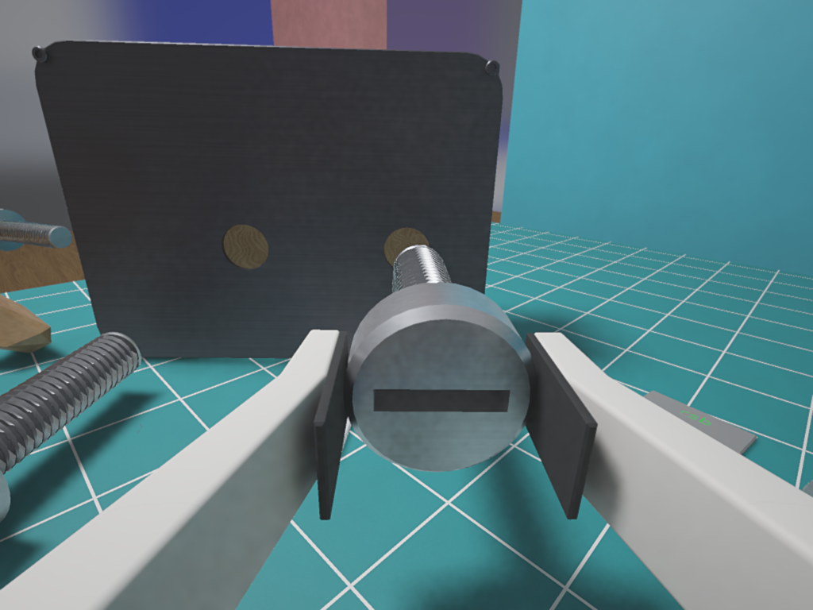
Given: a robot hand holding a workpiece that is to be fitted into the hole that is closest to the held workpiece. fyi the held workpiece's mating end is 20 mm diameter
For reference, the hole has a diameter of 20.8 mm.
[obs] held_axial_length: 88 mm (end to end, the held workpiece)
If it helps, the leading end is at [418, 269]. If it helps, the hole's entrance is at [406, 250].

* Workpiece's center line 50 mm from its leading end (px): [427, 321]
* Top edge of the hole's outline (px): [406, 227]
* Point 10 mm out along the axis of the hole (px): [407, 255]
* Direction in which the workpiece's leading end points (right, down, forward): [-0.02, -0.36, 0.93]

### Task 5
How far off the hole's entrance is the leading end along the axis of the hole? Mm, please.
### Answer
Hard to tell from nearly end-on: probably 19 to 39 mm. A side view would settle it.
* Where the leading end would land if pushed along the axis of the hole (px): [414, 249]
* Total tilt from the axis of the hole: 0 degrees
